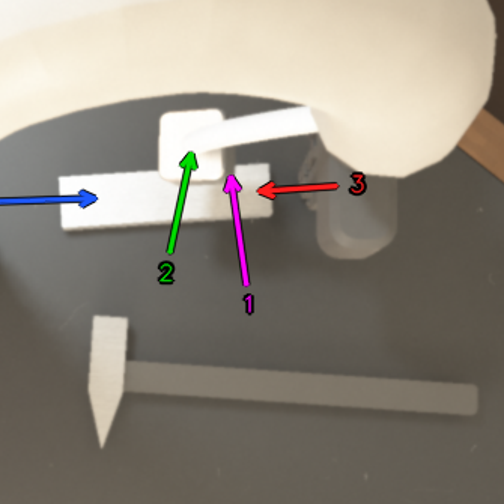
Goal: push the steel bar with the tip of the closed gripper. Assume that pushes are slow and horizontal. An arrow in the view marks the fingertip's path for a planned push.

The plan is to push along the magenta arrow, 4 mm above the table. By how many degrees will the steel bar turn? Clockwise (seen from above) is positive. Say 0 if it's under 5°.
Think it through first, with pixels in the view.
The push goes from [246, 284] to [231, 177].
In the view, it goes mostly up.
The center of mass is at [165, 197].
The push's line passes right of the center of mass.
Pushing up, right of the center of mass, turns it counterclockwise.
Answer: -26
